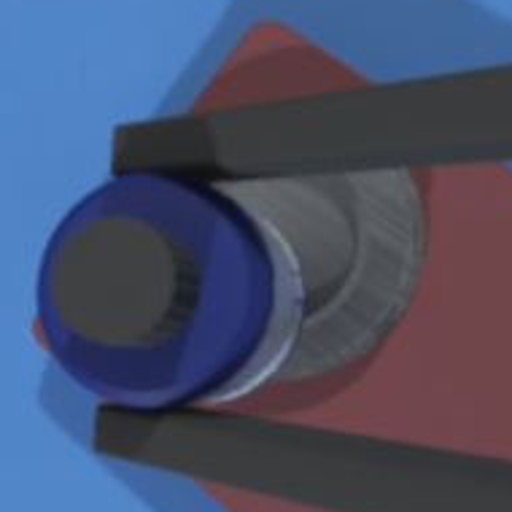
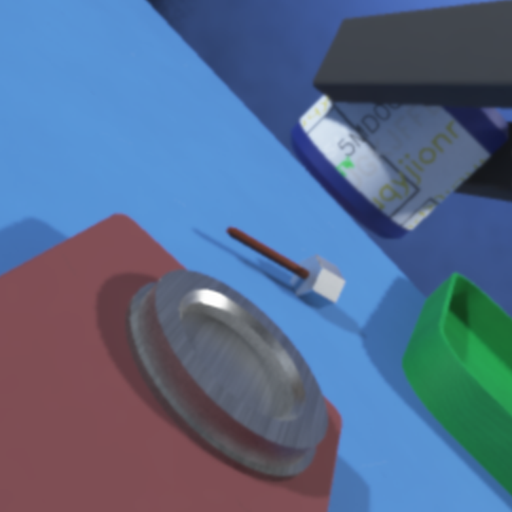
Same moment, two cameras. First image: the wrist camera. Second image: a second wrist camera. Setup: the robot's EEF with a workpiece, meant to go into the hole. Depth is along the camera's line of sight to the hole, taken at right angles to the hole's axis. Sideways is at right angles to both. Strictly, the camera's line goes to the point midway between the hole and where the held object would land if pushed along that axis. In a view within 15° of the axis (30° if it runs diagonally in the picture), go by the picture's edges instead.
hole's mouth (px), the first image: [264, 242]
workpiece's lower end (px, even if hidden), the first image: [202, 303]
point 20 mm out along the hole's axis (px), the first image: [241, 235]
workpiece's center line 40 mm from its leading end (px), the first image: [122, 283]
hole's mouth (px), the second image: [244, 351]
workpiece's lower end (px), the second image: [339, 188]
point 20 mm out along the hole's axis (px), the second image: [300, 292]
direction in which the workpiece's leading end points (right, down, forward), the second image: [-0.67, 0.70, 0.23]
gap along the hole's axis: 45.5 mm
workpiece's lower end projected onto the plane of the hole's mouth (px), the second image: [204, 334]
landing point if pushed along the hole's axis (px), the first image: [262, 305]
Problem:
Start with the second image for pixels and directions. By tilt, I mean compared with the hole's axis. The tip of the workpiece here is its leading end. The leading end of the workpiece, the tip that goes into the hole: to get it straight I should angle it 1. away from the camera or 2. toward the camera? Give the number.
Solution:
1
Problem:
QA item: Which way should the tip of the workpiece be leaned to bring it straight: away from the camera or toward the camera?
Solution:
The tip should be leaned 2.3° away from the camera.
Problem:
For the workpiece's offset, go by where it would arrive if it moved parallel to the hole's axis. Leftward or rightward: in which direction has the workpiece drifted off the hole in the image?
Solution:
Leftward
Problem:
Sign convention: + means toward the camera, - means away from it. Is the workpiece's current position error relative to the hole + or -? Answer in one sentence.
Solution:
The error is +.
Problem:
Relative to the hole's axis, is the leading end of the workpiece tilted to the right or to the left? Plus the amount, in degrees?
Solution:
left, 2.6 degrees
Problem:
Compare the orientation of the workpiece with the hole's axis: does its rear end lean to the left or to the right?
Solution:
right
